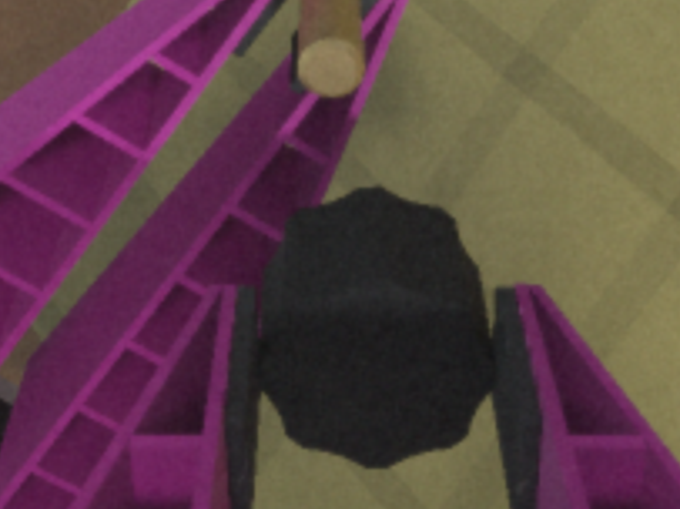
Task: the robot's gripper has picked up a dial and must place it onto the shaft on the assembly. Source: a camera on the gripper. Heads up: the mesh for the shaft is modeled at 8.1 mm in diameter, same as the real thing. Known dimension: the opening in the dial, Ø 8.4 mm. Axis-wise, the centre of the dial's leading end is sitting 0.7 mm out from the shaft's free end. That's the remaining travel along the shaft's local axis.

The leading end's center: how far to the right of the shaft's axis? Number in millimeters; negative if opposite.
3.7
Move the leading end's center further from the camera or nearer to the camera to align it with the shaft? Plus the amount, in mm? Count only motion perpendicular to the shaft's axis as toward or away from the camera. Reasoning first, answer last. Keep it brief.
Leading end at (370, 275), shaft at (331, 71)
Gap along the axis ≈ 0.7 mm
Pushed straight on, it lands at (370, 272)
Its miss has a component of 201.9 px further from the camera
Scale that way ≈ 6.74 px/mm
Offset = 201.9 / 6.74 = 30.0 mm
=> 30.0 mm nearer
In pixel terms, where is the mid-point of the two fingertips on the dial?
(374, 339)
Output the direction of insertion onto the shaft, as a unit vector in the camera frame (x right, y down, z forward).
[0.03, -0.40, 0.92]
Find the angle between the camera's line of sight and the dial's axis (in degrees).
38
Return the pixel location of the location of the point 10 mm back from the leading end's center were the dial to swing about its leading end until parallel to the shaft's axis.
(374, 327)
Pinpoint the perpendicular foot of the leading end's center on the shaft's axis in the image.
(331, 74)
